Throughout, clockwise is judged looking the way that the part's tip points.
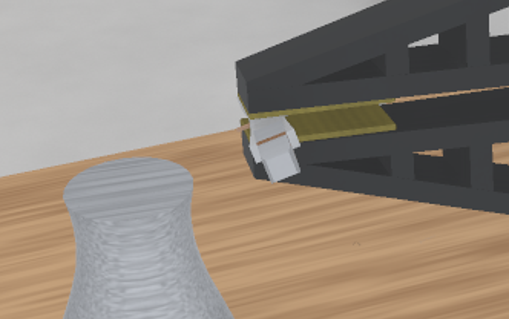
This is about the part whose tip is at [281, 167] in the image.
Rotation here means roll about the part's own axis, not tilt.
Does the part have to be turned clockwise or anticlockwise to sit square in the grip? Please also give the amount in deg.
17 degrees anticlockwise
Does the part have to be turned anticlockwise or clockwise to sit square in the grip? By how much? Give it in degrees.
17 degrees anticlockwise
